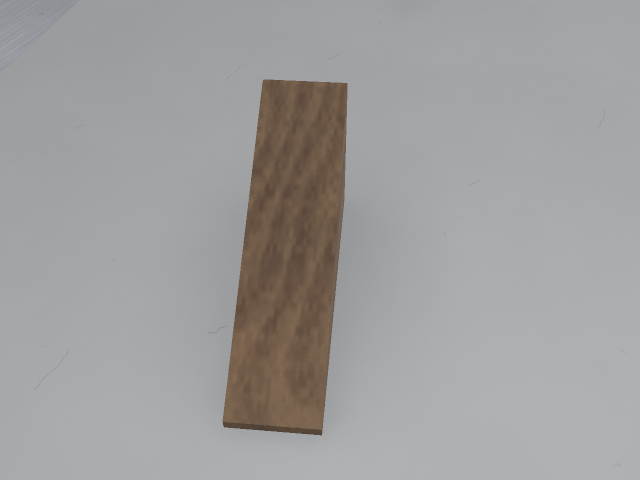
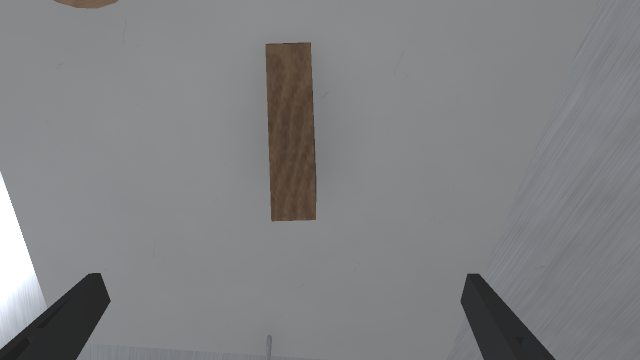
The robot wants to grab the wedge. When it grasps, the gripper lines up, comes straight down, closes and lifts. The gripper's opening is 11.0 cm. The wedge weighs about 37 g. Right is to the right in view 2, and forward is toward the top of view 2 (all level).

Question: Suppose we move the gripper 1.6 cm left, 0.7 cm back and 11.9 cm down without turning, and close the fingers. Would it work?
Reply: Yes
